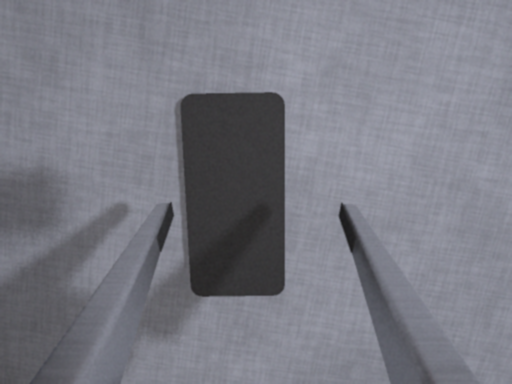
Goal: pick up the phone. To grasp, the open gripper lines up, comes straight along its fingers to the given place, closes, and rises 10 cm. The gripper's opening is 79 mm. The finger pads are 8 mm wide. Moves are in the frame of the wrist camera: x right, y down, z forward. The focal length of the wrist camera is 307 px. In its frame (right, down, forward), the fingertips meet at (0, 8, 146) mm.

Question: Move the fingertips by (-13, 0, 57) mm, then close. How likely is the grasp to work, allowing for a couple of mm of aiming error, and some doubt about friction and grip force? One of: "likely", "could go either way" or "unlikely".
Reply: could go either way

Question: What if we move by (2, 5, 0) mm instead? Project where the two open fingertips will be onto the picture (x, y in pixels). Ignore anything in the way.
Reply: (177, 218) and (343, 219)
